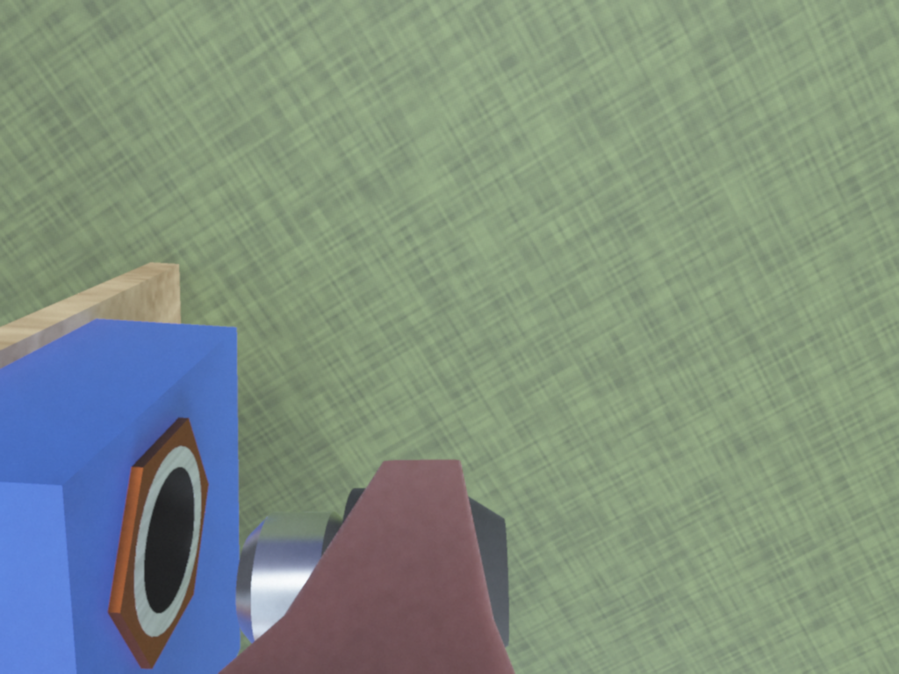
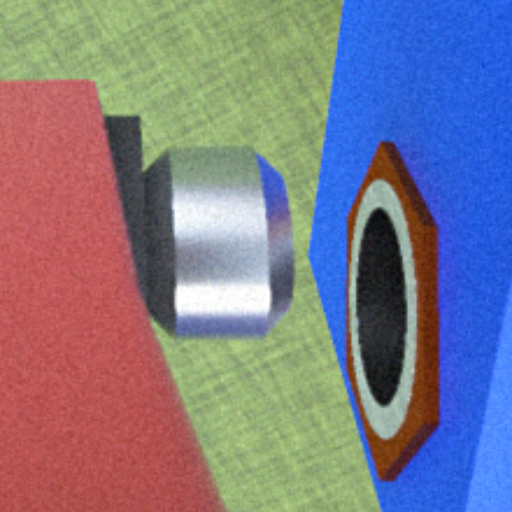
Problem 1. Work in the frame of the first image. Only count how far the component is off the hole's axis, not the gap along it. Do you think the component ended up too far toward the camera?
No
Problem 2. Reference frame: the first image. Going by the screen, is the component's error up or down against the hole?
The error is down on the screen.
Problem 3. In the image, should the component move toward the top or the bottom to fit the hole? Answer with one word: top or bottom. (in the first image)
top
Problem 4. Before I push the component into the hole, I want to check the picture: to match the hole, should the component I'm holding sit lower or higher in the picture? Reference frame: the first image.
higher
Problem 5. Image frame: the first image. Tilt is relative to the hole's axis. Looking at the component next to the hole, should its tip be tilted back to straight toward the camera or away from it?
Its tip should be tilted back toward the camera.
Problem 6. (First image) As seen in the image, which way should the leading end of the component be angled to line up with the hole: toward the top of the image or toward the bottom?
top
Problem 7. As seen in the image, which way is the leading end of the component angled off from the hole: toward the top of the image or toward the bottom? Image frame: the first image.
bottom
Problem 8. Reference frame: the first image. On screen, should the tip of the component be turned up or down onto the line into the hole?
up
